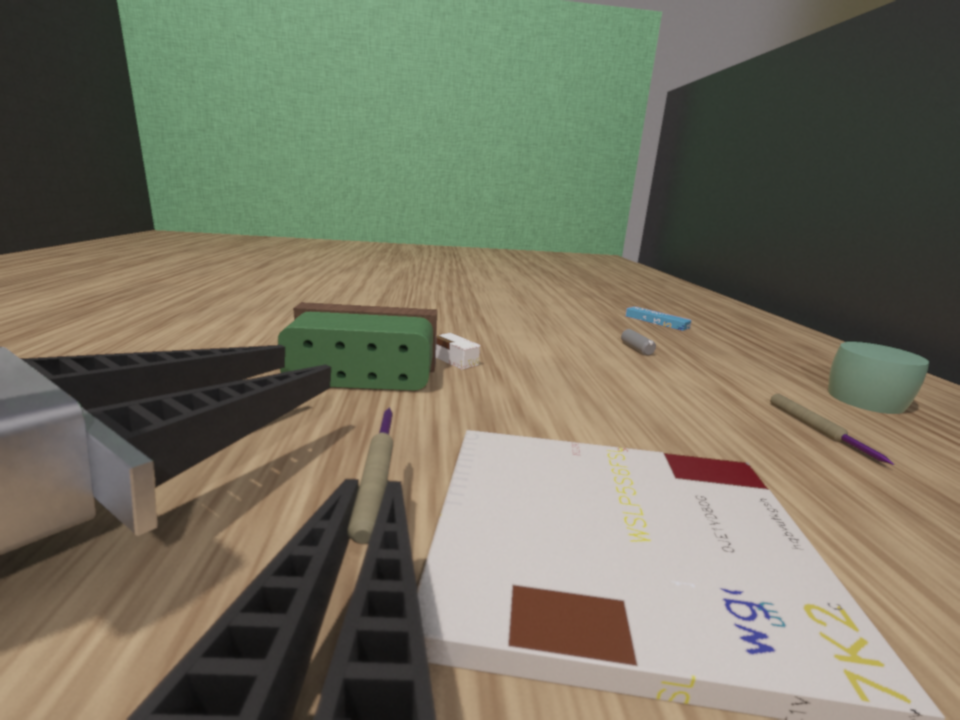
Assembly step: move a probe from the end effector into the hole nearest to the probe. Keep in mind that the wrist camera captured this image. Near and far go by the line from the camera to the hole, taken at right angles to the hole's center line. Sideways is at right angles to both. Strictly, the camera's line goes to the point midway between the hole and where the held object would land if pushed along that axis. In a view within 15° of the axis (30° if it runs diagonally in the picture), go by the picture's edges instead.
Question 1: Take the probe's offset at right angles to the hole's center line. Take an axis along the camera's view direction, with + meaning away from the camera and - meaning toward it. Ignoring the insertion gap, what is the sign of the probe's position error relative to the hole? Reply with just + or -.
-
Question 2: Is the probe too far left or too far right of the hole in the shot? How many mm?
Right, 3.1 mm
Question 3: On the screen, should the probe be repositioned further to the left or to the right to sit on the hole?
It should be repositioned further to the left.
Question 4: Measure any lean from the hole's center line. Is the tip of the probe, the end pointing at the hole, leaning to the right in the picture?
No
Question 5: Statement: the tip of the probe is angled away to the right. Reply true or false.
false
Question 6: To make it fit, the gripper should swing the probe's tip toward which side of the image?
Right
